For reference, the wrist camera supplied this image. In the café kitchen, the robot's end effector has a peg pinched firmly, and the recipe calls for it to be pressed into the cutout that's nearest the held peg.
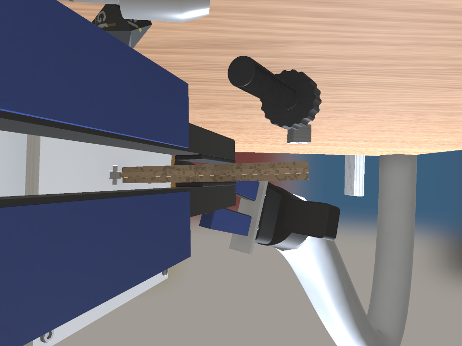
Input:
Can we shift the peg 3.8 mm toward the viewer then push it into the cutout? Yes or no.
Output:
No. Swing the peg's tail end 3° toward the bottom of the picture, pivoting on its tip. Then make that move, and push it straight in.
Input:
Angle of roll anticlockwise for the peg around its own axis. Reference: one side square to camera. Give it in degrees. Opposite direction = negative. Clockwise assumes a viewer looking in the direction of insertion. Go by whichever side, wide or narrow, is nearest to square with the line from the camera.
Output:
-1
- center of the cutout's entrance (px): (115, 174)
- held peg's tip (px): (123, 175)
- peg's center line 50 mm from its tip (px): (224, 172)
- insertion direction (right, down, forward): [-0.95, -0.02, 0.30]
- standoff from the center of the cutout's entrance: 1.8 mm
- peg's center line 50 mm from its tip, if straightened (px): (224, 178)
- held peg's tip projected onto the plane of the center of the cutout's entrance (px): (119, 175)
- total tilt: 3°
